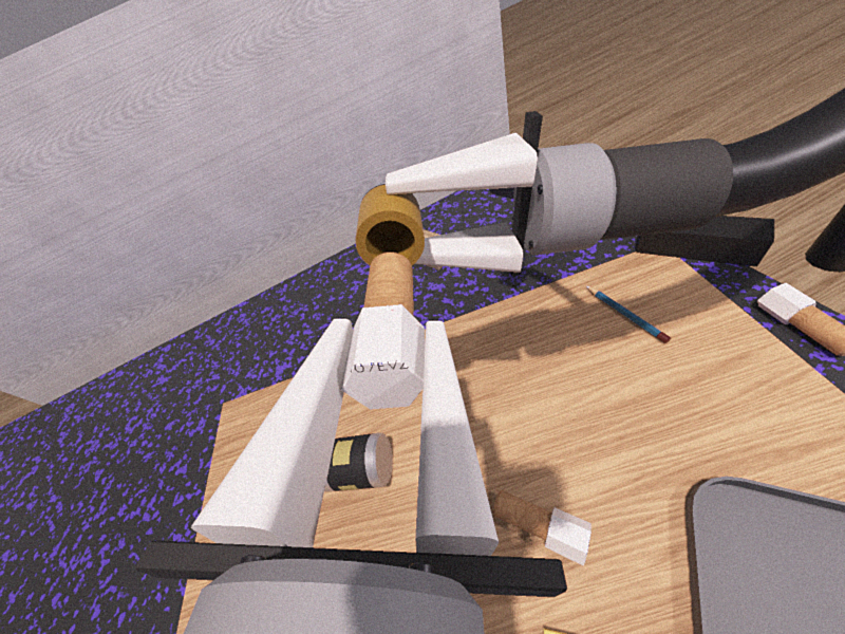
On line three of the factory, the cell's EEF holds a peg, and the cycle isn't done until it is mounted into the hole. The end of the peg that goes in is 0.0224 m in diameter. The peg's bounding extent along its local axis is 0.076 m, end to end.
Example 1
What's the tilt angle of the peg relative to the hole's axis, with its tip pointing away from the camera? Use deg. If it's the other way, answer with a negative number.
1

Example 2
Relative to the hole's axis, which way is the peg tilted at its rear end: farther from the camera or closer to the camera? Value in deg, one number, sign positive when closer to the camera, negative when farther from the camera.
1

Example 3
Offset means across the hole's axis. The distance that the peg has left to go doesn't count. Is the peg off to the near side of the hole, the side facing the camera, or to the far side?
far

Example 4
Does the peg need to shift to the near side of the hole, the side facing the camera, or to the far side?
near

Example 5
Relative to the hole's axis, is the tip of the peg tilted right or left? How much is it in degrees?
Right, 3 degrees

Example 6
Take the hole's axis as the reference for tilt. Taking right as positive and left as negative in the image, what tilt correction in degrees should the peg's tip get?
-3°

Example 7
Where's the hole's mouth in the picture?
[390, 243]

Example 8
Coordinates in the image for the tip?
[391, 269]

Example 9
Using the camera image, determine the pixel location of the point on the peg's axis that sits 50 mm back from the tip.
[387, 336]

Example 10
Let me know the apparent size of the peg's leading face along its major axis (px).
35 px

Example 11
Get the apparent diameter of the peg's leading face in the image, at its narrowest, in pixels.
29 px

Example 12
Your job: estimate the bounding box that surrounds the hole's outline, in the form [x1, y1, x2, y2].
[365, 220, 415, 264]

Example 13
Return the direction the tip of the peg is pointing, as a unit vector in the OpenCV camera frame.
[-0.03, -0.67, 0.74]

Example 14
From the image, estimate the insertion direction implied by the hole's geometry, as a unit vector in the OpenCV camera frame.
[-0.08, -0.68, 0.73]

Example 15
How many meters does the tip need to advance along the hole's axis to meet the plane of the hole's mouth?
0.016 m

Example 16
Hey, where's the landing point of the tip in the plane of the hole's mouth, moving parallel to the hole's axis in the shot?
[391, 252]

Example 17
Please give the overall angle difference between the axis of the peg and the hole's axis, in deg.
3 degrees

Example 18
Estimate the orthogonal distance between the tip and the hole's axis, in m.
0.006 m
